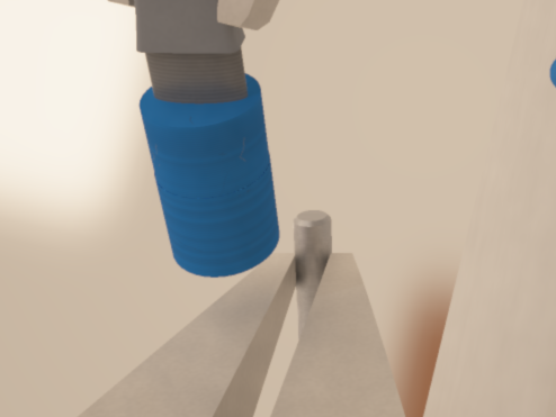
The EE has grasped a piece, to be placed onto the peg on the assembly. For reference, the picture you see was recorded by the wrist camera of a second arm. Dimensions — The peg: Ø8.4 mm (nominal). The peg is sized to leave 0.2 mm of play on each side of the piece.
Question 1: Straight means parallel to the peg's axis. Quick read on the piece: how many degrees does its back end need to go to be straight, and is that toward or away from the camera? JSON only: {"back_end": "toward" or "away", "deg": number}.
{"back_end": "away", "deg": 18}
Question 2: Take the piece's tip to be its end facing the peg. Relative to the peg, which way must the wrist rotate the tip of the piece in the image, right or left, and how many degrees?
Left, 3 degrees
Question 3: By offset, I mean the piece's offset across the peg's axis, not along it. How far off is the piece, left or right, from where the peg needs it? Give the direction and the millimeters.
16.8 mm left
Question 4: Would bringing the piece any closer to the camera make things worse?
Yes
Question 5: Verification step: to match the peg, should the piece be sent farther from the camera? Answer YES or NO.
YES
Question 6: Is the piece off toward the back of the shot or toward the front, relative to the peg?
Toward the front
